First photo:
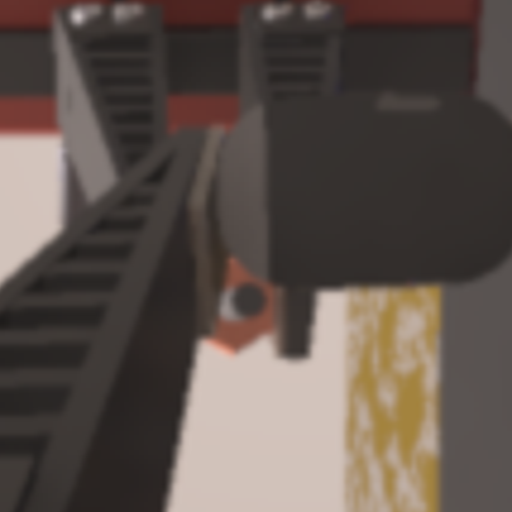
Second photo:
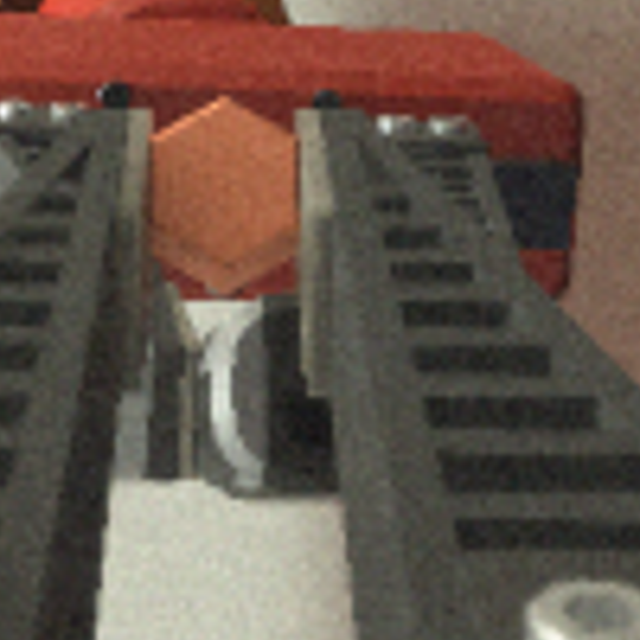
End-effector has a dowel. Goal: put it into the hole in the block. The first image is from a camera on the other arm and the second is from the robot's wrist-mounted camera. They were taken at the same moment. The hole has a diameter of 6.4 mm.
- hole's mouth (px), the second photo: (313, 419)
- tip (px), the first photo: (248, 300)
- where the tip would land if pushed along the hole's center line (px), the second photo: (221, 279)
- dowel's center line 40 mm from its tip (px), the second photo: (225, 198)
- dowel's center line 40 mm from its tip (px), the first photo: (230, 306)
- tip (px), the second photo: (225, 276)
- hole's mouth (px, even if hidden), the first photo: (321, 181)

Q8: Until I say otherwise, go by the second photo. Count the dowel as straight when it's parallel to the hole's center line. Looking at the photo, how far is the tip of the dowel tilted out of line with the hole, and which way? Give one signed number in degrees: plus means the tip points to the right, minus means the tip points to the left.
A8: 9°
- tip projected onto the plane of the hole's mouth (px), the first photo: (247, 300)
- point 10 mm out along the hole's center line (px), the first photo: (324, 188)

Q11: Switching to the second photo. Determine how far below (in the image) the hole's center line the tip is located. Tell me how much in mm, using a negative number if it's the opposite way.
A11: -14.2

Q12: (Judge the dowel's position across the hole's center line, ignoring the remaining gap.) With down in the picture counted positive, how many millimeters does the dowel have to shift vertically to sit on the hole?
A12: 14.2 mm
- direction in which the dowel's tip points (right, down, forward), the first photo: [0.10, -0.18, -0.98]
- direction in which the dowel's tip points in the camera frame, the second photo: [0.04, 0.29, 0.96]
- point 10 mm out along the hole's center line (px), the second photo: (333, 411)

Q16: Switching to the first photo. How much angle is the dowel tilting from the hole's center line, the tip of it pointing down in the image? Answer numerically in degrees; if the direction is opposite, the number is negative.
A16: -1

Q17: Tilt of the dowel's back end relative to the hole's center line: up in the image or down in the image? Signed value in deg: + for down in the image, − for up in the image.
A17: 1

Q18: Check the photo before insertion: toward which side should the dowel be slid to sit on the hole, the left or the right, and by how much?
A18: The right, 9.1 mm

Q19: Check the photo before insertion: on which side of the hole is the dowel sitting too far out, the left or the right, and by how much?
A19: The left, 9.1 mm
